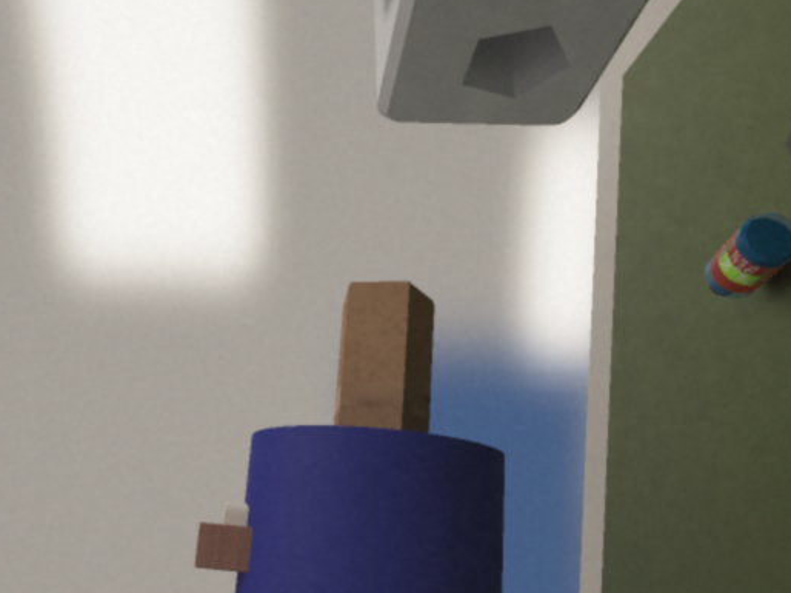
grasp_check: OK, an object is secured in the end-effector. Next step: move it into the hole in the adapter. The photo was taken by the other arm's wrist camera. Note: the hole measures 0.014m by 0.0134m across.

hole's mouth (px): (514, 64)
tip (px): (385, 295)
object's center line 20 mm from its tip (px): (377, 434)
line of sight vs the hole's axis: 52°
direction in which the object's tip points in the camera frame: [0.10, -0.96, 0.25]
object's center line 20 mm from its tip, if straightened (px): (389, 433)
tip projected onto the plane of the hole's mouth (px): (381, 135)
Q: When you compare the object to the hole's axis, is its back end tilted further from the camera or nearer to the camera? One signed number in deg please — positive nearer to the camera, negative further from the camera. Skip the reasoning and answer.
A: -1
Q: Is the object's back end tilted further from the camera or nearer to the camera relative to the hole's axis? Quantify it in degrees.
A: 1° further
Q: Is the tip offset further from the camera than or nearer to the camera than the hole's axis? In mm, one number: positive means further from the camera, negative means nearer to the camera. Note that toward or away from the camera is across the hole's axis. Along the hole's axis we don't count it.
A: 12.1
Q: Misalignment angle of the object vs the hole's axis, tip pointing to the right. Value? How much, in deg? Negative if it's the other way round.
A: 5
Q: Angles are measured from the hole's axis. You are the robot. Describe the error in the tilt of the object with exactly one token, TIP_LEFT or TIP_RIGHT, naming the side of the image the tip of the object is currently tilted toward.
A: TIP_RIGHT
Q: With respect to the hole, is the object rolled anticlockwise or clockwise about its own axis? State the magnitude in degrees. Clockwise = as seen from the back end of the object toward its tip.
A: 0°
